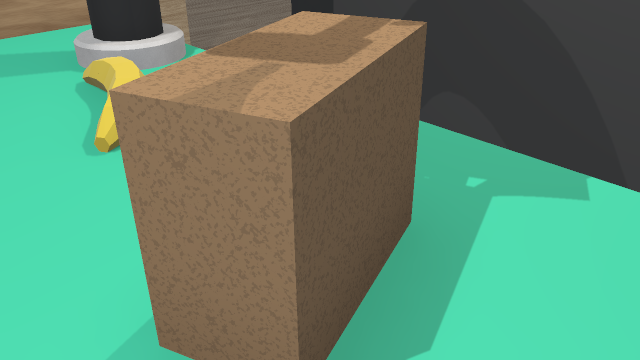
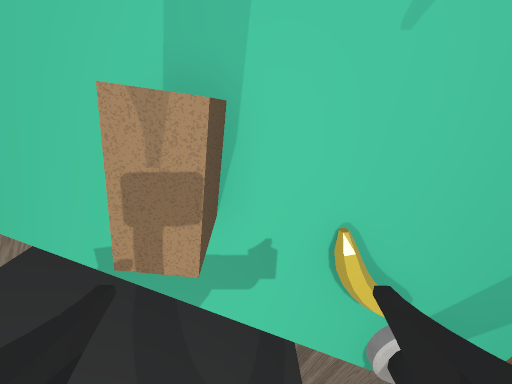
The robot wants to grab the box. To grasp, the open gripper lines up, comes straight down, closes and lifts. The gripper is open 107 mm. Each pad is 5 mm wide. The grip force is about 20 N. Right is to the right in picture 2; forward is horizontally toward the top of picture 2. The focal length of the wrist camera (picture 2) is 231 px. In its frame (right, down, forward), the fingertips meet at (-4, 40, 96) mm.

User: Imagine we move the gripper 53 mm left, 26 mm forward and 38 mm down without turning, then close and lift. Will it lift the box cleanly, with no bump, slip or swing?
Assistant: No.

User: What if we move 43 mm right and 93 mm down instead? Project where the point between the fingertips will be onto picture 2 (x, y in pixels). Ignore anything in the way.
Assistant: (302, 201)

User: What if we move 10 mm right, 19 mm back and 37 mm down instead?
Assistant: (264, 267)

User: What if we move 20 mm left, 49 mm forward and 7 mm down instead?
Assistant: (189, 170)
